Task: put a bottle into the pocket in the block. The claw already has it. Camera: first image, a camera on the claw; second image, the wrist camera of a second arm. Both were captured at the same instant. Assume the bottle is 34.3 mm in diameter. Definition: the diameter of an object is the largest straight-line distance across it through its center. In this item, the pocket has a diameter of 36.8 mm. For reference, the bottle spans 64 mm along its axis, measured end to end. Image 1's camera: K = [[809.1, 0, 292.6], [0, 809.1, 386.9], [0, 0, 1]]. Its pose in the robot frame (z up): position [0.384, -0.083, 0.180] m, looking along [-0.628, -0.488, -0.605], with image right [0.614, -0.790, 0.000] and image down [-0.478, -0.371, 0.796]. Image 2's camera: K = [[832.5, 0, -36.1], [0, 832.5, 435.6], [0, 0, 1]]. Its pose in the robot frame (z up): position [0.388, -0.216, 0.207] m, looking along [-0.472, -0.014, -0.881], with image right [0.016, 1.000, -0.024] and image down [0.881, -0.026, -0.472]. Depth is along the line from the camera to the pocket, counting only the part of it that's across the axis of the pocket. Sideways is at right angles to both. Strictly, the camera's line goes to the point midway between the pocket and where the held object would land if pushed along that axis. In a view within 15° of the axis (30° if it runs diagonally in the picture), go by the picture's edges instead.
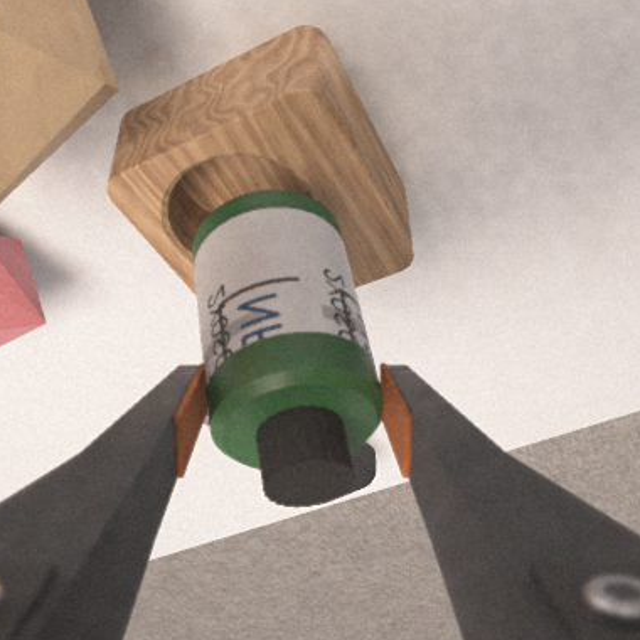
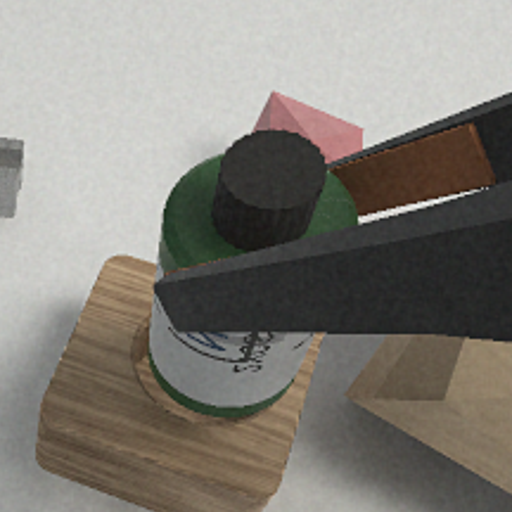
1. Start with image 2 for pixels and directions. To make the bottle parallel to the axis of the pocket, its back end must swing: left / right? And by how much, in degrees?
right, 4 deg

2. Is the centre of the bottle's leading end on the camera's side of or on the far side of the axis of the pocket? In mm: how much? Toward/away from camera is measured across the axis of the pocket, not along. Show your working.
Image 2: leading end at (221, 355), pocket at (208, 358)
Image 1: leading end at (266, 242), pocket at (241, 220)
Let g be the gap along the axis, d the offset away from image 2's camera, and s the offset to the right in image 2
s ≈ 2.6 mm
In image 2 it looks 1.6 mm out along the axis: 0.59 g + 0.81 d - 0.01 s = 1.6
In image 1 it looks 5.9 mm across the axis (right is positive): -0.87 d - 0.5 s = 5.9
Solving: g = 14.1 mm, d = -8.3 mm
Answer: camera's side, 8.3 mm

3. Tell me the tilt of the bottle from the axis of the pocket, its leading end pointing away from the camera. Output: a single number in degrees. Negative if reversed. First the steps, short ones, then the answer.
If it were straight, the bottle would be seen about 37° from end-on
It's seen about 30° from end-on
Its back end leans 37 - 30 = 7° towards the camera, so its leading end points away from the camera
Answer: 7
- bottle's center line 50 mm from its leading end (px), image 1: (297, 420)
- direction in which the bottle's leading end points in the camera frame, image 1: [-0.14, -0.80, 0.59]
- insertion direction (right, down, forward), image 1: [0.00, -0.80, 0.61]
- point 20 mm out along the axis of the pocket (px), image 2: (228, 311)
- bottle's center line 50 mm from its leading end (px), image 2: (258, 222)
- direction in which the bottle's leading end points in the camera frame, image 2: [0.15, 0.40, 0.91]
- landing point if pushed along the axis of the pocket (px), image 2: (207, 387)
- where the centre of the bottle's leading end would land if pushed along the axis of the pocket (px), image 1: (267, 202)

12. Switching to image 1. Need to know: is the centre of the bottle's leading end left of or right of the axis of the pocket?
right

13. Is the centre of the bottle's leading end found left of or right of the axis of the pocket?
right
